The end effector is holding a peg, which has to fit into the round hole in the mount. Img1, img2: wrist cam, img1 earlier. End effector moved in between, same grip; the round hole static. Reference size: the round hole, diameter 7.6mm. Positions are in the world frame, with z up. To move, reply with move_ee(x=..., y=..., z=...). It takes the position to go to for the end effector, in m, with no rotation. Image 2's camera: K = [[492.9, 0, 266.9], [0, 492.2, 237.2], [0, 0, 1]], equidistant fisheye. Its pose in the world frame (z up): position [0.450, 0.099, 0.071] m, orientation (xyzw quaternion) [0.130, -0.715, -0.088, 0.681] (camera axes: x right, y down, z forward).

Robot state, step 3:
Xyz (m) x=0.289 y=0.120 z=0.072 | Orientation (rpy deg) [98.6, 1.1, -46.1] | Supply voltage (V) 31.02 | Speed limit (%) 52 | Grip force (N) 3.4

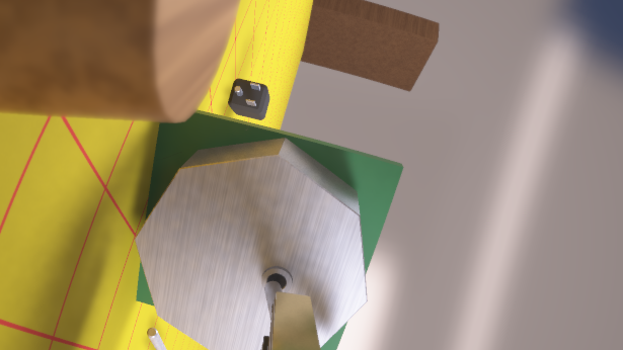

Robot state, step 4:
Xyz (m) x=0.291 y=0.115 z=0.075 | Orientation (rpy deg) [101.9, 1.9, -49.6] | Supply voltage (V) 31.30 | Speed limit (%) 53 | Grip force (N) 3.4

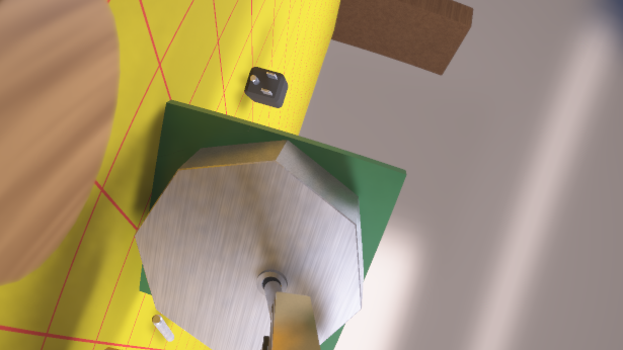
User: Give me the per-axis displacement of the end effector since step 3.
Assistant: x=0.002 y=-0.005 z=0.003

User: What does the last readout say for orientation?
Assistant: [101.9, 1.9, -49.6]

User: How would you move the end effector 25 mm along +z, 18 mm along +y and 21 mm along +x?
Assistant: move_ee(x=0.312, y=0.133, z=0.100)

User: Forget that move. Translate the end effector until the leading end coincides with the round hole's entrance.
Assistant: move_ee(x=0.290, y=0.114, z=0.074)
